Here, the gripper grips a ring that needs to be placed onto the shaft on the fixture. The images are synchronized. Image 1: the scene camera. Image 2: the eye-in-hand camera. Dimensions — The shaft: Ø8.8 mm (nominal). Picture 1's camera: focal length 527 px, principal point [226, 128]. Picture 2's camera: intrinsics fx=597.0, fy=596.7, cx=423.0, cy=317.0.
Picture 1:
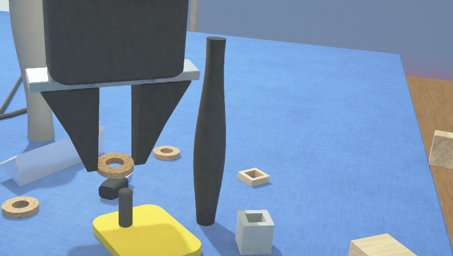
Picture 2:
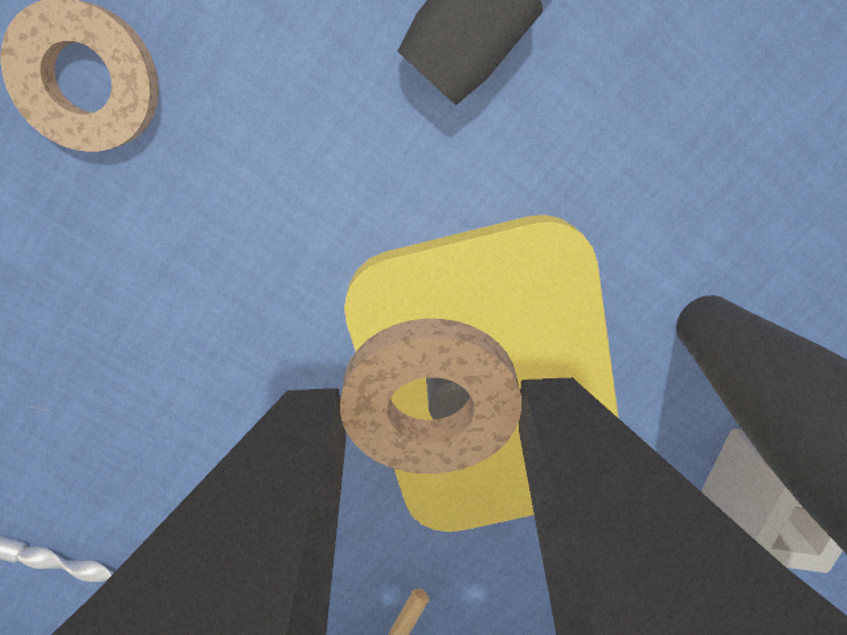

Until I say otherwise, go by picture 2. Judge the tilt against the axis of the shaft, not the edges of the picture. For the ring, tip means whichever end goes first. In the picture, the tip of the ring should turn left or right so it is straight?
left
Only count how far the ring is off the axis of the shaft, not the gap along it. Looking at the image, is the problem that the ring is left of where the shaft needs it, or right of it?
It's left of it.
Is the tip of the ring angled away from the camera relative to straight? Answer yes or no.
no
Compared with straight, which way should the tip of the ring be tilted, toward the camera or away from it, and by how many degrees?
Away from the camera, 10°
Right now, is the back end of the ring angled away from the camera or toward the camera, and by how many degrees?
Away from the camera, 10 degrees
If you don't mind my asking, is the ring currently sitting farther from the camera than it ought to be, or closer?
closer
